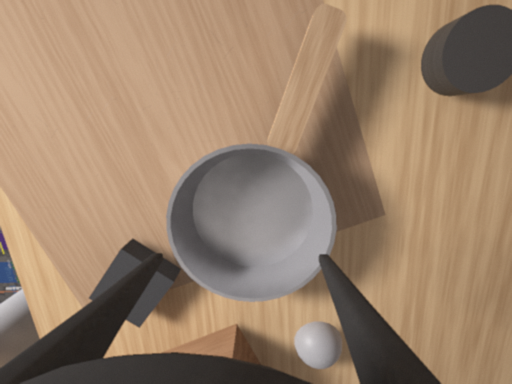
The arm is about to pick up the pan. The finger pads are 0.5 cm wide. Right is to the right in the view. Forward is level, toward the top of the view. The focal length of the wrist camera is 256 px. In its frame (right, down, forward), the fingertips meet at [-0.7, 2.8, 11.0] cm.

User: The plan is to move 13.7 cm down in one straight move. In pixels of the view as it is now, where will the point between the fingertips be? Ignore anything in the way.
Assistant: [252, 183]

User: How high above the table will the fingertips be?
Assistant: -0.7 cm

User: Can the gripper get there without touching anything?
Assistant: No.

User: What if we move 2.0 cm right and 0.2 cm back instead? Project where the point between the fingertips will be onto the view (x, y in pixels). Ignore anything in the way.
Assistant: [286, 263]

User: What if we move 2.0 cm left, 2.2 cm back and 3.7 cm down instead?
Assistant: [212, 258]

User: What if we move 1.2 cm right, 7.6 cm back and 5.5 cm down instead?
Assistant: [264, 313]
